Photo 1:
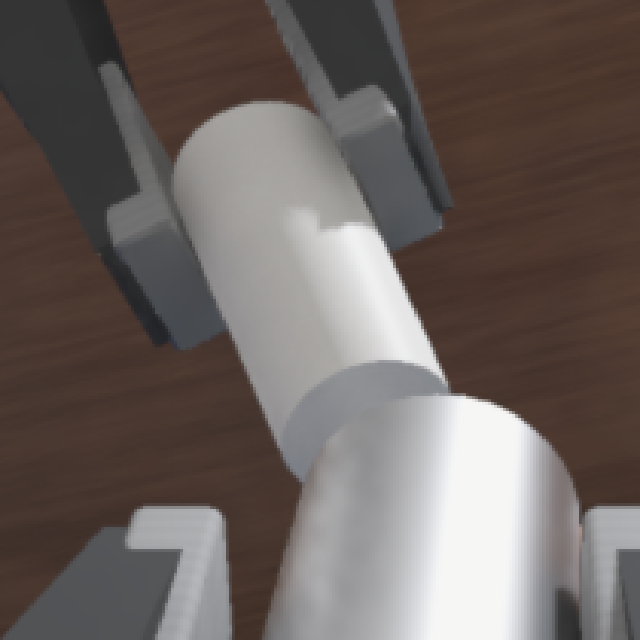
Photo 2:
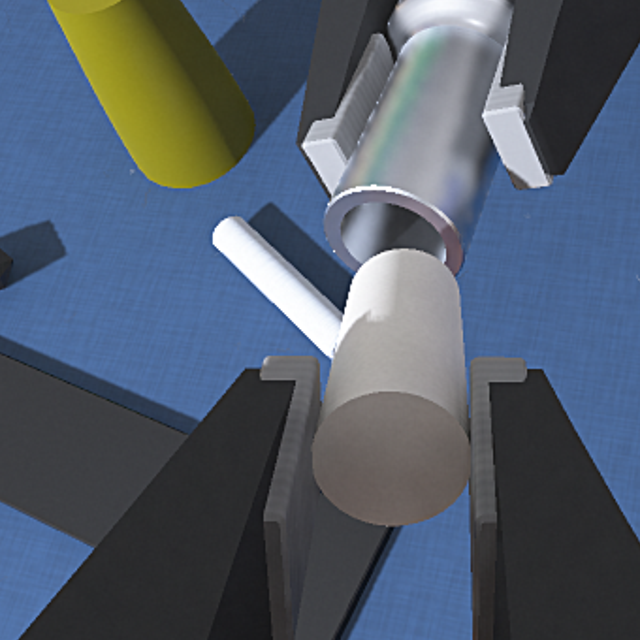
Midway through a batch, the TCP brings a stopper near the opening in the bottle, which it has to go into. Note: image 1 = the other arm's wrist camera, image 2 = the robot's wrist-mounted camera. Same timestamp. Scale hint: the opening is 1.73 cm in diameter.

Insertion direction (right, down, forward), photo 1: [-0.04, 0.42, -0.90]
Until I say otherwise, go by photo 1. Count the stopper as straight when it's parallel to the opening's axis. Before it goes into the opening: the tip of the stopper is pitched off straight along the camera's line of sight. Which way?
Away from the lens
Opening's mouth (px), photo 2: (392, 242)
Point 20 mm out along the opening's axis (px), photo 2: (352, 340)
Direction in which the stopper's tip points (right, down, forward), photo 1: [0.34, 0.63, -0.70]
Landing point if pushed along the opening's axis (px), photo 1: (352, 503)
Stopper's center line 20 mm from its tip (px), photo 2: (399, 368)
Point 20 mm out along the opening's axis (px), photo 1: (452, 411)
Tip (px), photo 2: (404, 298)
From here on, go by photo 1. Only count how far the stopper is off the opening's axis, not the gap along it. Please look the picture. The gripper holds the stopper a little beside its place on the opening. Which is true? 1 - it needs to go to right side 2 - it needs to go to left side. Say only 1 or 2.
1
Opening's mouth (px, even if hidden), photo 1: (439, 519)
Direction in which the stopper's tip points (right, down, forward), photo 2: [0.00, -0.42, 0.91]
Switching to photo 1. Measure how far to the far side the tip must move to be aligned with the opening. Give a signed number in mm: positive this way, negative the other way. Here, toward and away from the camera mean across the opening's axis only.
0.1
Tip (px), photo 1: (368, 428)
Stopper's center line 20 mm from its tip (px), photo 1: (309, 293)
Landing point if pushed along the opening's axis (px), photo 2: (430, 232)
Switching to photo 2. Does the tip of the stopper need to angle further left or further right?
Further right
